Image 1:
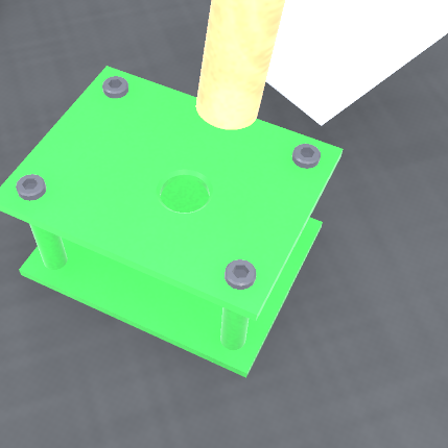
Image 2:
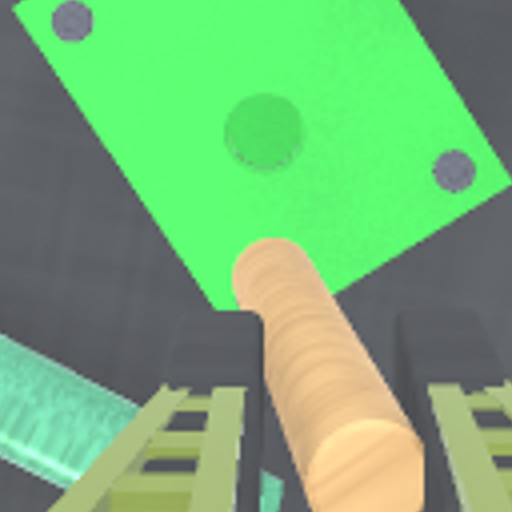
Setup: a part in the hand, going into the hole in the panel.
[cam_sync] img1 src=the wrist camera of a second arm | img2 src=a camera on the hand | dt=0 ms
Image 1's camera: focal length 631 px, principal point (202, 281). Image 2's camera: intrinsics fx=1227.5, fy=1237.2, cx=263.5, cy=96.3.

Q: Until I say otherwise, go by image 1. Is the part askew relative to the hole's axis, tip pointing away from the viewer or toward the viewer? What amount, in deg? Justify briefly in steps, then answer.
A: If it were straight, the part would be seen about 47° from end-on
It's seen about 53° from end-on
Its tail end leans 53 - 47 = 6° away from the viewer, so its tip points toward the viewer
So: 6° toward
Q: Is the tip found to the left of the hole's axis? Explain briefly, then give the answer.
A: Tip at (226, 111), hole at (184, 190)
Gap along the axis ≈ 26.6 mm
Pushed straight in, it lands at (219, 226)
Its miss has a component of 35.9 px to the right
Scale that way ≈ 5.59 px/mm
Offset = 35.9 / 5.59 = 6.4 mm
So: no
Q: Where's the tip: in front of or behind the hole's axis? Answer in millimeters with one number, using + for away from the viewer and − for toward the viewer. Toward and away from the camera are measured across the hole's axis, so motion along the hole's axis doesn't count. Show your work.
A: Tip at (226, 111), hole at (184, 190)
Gap along the axis ≈ 26.6 mm
Pushed straight in, it lands at (219, 226)
Its miss has a component of 35.3 px toward the viewer
Scale that way ≈ 4.38 px/mm
Offset = 35.3 / 4.38 = 8.1 mm
So: -8.1
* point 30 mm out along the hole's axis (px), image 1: (181, 53)
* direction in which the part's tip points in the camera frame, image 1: [-0.13, 0.60, 0.79]
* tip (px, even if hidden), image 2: (272, 276)
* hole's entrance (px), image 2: (264, 134)
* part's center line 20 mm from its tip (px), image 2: (302, 339)
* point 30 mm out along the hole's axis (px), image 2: (259, 189)
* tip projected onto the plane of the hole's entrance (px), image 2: (275, 213)
